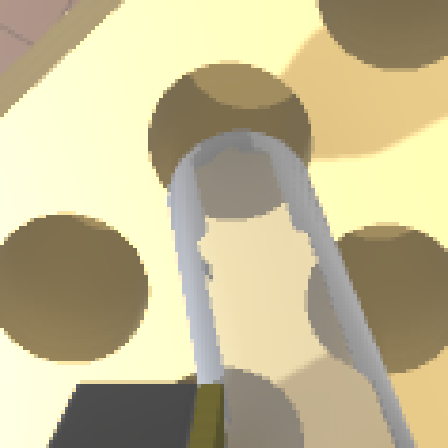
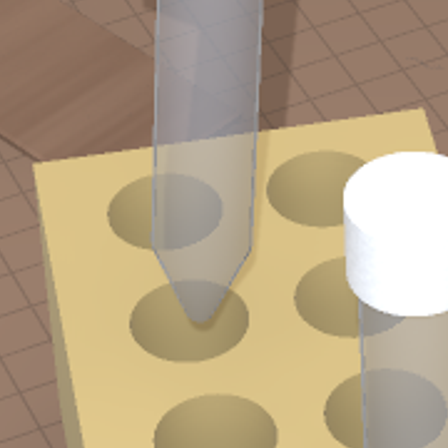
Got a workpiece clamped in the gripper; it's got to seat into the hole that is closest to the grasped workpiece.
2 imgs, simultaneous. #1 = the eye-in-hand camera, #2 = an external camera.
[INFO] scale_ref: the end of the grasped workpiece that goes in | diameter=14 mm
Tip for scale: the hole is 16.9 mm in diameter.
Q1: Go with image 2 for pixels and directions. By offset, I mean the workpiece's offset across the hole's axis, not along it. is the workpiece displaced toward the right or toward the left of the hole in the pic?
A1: toward the right
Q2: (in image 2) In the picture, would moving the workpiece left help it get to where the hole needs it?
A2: Yes
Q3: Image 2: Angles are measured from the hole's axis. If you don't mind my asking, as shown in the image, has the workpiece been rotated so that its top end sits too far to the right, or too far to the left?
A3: Its top end sits 5° too far to the right.
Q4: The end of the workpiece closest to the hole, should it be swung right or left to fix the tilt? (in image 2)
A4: It should be swung right.
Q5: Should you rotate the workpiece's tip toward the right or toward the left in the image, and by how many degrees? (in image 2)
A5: Toward the right, 5°
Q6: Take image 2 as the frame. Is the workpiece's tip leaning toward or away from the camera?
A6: It's leaning toward the camera.
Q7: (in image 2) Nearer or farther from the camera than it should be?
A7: nearer
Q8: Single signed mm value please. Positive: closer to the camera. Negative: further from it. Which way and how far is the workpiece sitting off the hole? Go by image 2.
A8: 1.0
